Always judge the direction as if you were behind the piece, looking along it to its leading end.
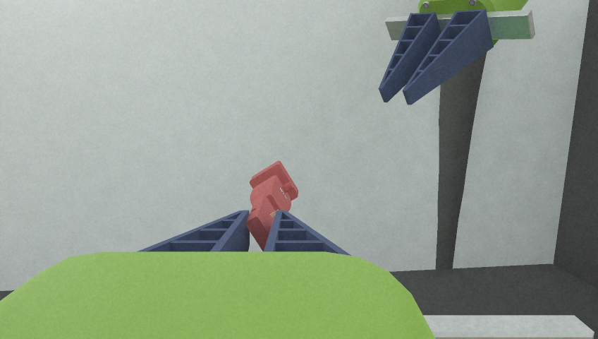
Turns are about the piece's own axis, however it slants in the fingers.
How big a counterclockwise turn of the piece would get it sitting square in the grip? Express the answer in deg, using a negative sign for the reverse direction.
-32
